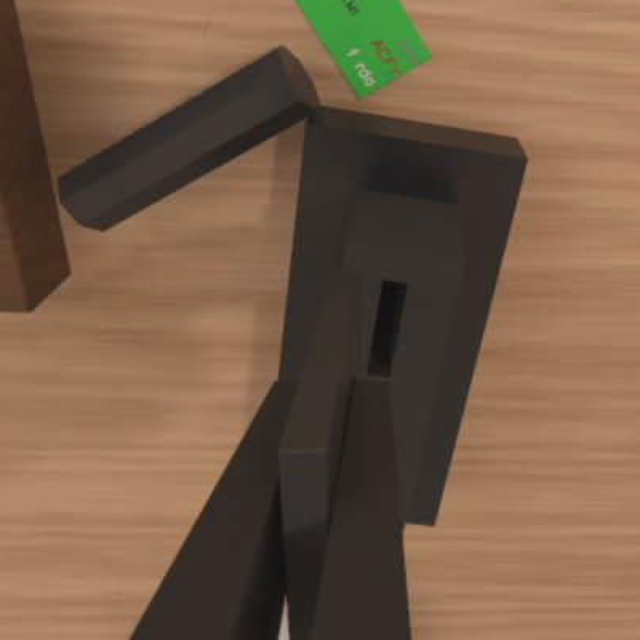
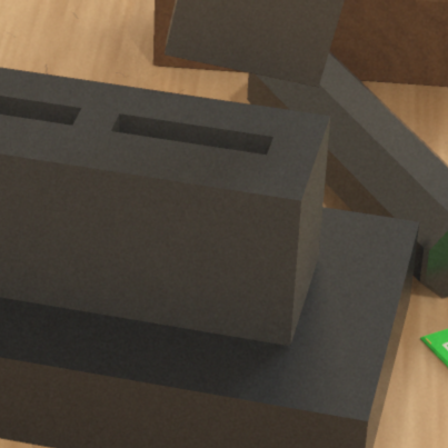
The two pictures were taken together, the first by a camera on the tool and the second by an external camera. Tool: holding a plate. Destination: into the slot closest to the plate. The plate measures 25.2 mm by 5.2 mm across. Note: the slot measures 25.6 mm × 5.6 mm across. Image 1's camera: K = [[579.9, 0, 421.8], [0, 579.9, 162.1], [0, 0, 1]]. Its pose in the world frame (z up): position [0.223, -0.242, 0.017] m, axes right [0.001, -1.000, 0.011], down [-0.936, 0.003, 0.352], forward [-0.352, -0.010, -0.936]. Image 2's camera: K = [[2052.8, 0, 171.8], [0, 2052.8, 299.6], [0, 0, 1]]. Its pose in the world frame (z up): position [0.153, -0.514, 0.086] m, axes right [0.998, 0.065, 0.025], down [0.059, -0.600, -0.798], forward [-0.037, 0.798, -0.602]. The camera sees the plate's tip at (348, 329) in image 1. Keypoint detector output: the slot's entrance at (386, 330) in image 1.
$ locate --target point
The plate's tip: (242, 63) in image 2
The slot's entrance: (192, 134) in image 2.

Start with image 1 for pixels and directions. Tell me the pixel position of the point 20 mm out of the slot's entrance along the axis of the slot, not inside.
(381, 396)
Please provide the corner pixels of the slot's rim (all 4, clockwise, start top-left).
(382, 279), (408, 283), (389, 377), (366, 374)
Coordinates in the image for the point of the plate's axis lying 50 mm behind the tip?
(311, 525)
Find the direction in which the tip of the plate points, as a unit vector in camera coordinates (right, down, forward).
[-0.04, -0.18, 0.98]
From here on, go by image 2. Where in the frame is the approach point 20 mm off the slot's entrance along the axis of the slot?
(196, 24)
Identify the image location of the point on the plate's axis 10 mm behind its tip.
(256, 10)
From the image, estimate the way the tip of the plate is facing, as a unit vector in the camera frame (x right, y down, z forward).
[-0.20, 0.76, 0.62]
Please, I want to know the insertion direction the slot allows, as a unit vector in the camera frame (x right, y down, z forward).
[-0.03, 0.80, 0.60]
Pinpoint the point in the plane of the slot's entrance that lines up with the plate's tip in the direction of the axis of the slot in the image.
(239, 113)
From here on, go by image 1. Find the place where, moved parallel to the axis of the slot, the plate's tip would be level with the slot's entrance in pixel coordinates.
(352, 302)
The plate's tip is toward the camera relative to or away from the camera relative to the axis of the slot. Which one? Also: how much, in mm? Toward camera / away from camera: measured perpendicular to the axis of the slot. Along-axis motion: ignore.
toward, 6.3 mm
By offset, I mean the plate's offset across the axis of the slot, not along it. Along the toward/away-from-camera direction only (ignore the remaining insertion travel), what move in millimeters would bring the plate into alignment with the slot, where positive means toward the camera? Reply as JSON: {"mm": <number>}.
{"mm": -6.3}
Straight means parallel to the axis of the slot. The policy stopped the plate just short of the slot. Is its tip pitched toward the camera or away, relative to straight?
Its tip is pitched away from the camera.
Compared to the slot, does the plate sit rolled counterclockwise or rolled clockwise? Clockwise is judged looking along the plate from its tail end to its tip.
counterclockwise
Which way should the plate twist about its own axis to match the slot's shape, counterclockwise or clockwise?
clockwise
